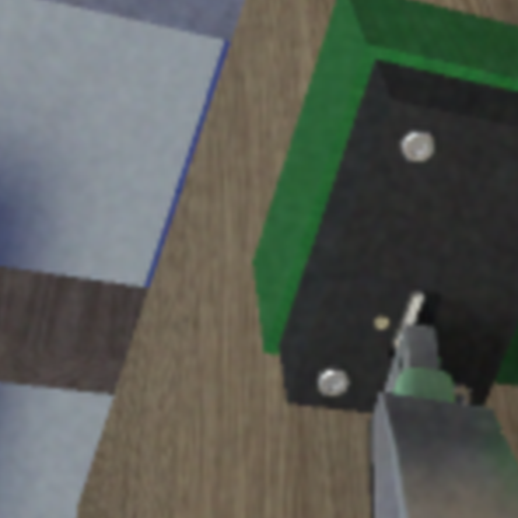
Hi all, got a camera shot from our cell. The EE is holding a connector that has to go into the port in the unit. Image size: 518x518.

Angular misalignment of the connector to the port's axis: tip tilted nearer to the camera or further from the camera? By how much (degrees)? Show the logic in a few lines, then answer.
Tip at (409, 358)
10 mm back along its center line: (413, 404)
If it were straight, that would be at (423, 405)
The difference has a component of 3.3 px nearer to the camera
At about 5.75 px/mm, that's 3.3 / 5.75 = 0.6 mm
Its tail end leans asin(0.6 / 10) = 3° that way, so its tip points further from the camera
=> further, 3 degrees
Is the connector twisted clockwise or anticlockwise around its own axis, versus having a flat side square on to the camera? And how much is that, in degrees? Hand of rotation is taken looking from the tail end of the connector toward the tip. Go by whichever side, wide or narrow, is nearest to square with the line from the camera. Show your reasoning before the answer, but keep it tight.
Across its tip, its midline runs from (394, 356) to (425, 361)
Square to the camera, that would run from (393, 360) to (425, 357)
So it's rolled about 18° clockwise
=> clockwise, 18 degrees
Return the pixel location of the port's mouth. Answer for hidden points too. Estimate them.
(415, 326)
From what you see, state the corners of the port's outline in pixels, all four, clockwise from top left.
(413, 289), (444, 294), (418, 363), (386, 358)
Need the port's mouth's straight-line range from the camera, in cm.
17.8 cm
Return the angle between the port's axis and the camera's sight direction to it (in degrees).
38 degrees
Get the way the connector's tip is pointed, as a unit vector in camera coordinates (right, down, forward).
[-0.12, -0.38, 0.92]
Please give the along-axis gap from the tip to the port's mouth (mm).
6.8 mm
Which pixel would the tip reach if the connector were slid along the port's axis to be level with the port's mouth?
(401, 330)
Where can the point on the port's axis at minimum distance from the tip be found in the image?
(424, 355)
